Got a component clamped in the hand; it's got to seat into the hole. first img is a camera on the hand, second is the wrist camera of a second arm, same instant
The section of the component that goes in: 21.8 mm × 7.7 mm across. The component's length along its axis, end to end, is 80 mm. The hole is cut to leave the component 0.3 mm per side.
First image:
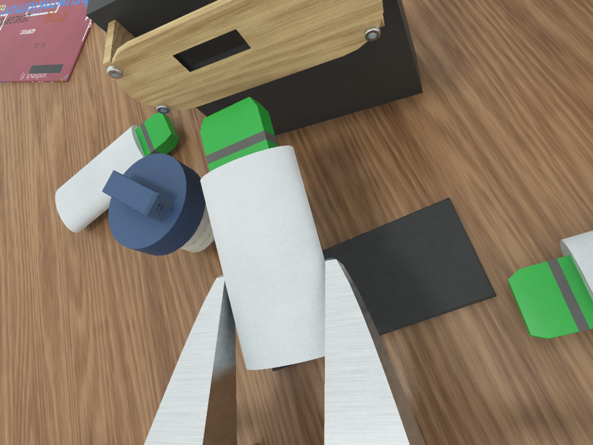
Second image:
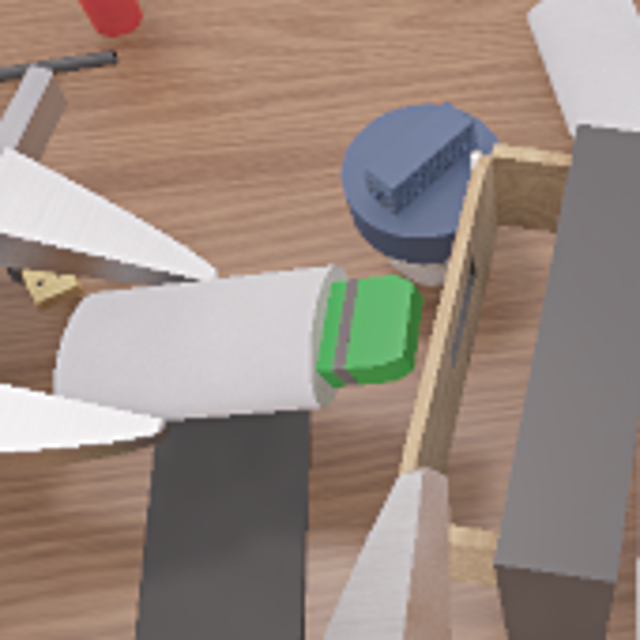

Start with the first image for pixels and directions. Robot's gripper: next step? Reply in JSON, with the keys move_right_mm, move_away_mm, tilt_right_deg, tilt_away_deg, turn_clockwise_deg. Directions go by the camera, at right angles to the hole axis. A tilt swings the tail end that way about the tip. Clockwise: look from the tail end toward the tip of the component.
{"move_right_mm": -6.3, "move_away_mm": -14.3, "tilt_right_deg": -15, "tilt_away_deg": -9, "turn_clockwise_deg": 1}
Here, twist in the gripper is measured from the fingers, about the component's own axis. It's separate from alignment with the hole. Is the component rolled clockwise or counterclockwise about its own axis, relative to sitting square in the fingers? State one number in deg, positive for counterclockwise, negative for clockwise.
-0.9
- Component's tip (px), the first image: (231, 110)
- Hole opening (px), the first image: (211, 51)
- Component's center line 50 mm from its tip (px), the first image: (270, 260)
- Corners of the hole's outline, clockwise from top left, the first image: (172, 55), (236, 29), (251, 48), (190, 72)
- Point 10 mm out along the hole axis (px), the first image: (210, 79)
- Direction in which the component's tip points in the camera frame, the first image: [-0.26, -0.96, 0.13]
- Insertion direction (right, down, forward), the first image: [-0.05, -0.94, 0.33]
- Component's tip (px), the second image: (413, 326)
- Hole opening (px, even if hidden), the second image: (451, 310)
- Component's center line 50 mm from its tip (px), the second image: (202, 347)
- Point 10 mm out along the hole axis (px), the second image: (401, 303)
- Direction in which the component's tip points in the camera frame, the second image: [0.97, -0.09, -0.23]
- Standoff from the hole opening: 10.1 mm
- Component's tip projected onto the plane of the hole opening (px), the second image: (460, 332)
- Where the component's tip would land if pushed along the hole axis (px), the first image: (231, 84)
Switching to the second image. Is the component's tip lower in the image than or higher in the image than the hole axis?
Lower
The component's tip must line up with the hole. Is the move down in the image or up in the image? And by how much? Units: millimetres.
Up, 4.2 mm
